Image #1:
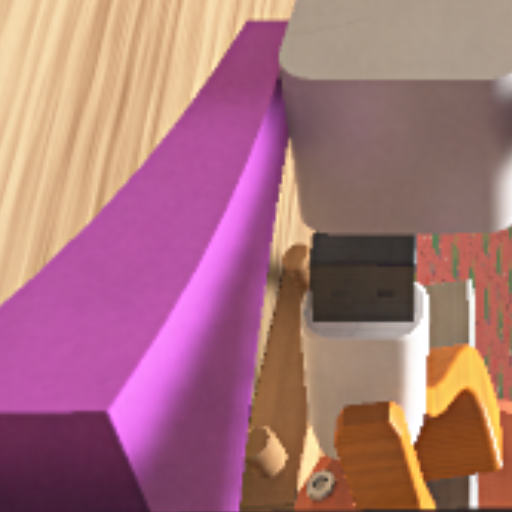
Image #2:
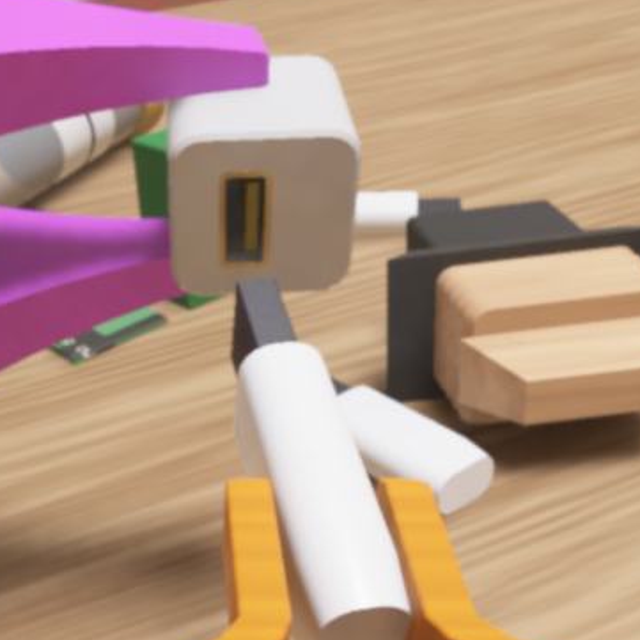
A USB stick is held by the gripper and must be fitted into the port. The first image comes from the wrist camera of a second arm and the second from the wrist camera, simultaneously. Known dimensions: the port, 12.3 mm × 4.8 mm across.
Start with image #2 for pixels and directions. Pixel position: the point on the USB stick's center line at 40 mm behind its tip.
[350, 623]

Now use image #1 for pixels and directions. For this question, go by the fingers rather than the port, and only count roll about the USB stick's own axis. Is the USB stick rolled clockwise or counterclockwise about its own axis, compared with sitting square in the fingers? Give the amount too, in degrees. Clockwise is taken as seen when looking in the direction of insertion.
0 deg

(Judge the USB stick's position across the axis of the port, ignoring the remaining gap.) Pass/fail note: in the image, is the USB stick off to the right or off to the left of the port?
Off to the left

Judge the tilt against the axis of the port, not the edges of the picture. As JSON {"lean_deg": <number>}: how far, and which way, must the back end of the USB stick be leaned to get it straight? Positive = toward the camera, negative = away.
{"lean_deg": 8}

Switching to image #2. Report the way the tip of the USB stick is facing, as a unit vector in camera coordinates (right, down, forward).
[-0.14, -0.66, 0.74]

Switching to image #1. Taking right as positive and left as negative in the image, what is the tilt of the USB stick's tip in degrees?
3°

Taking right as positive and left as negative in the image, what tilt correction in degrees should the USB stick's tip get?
-3°

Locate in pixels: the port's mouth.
[414, 175]

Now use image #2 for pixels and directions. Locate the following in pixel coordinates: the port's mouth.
[244, 221]

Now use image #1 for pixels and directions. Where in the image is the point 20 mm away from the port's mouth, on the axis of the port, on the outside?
[420, 301]

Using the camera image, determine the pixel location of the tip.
[363, 247]

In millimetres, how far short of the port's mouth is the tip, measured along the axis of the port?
11.1 mm

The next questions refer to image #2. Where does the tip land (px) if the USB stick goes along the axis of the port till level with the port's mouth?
[244, 262]

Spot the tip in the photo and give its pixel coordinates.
[251, 318]

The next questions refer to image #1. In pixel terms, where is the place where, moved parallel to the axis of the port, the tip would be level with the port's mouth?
[357, 175]
